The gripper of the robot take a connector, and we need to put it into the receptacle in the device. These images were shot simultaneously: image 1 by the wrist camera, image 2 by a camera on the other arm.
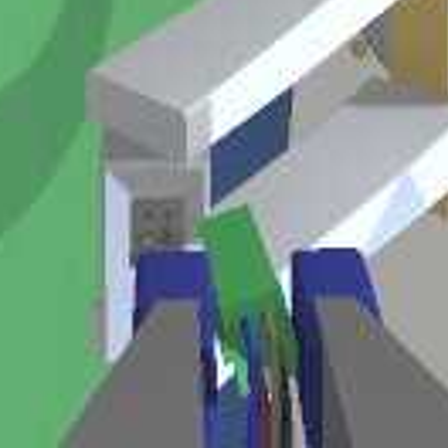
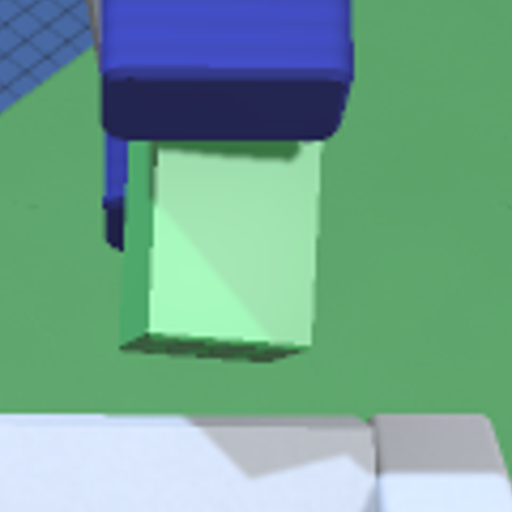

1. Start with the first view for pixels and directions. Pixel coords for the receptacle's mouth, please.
(157, 232)
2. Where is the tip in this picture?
(230, 244)
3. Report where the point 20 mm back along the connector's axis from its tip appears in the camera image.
(260, 337)
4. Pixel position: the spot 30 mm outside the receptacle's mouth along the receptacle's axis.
(153, 389)
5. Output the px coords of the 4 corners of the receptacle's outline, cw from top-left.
(128, 198), (184, 197), (185, 267), (129, 268)
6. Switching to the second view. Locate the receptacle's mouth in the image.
(201, 440)
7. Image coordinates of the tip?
(212, 351)
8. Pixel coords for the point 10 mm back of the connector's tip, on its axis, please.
(220, 203)
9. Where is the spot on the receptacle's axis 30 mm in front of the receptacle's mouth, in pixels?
(202, 50)
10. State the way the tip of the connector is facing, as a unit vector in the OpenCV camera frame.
[-0.05, 1.00, -0.03]
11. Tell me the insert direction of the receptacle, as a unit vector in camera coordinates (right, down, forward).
[-0.01, 0.98, -0.17]
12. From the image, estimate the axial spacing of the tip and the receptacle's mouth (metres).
0.0035 m
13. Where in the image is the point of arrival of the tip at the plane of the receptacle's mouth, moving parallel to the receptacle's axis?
(212, 401)
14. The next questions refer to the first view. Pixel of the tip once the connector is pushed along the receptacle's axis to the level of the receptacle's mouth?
(229, 229)
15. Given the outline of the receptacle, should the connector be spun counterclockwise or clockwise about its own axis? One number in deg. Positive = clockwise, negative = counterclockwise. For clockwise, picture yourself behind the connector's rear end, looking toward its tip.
14
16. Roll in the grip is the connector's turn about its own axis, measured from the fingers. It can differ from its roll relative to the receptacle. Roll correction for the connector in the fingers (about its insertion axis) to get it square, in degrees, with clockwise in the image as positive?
14°
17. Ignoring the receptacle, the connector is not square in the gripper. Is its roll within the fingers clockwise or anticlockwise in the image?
Anticlockwise
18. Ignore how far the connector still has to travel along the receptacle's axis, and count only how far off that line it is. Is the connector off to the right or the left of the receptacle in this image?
The right
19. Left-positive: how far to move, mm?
11.7 mm
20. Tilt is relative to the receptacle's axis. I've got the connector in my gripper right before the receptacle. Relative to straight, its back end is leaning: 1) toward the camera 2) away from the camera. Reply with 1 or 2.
1
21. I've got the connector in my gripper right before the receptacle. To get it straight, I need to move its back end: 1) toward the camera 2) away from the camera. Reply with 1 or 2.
2
